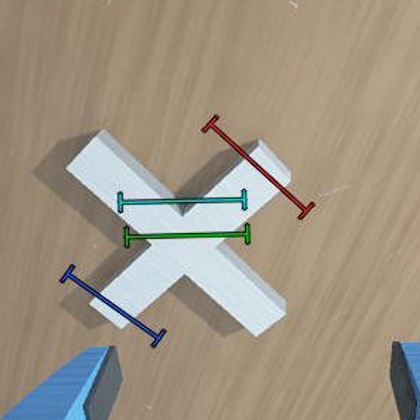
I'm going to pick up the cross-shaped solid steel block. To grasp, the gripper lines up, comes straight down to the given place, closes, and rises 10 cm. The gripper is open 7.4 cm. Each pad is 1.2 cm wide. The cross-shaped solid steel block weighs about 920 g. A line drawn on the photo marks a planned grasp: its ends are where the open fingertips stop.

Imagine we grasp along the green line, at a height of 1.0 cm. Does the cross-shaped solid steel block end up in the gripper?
Yes.
